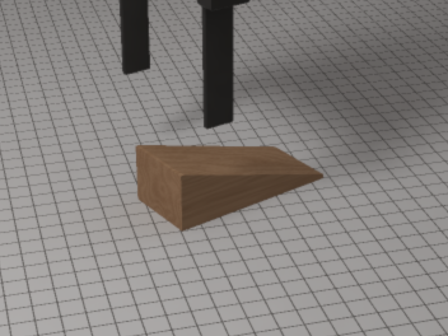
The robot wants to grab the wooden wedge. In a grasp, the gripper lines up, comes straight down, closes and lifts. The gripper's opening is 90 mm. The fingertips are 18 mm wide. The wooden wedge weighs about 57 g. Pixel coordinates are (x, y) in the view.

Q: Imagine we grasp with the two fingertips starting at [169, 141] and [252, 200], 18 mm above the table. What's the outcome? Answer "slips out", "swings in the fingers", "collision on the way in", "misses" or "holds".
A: holds
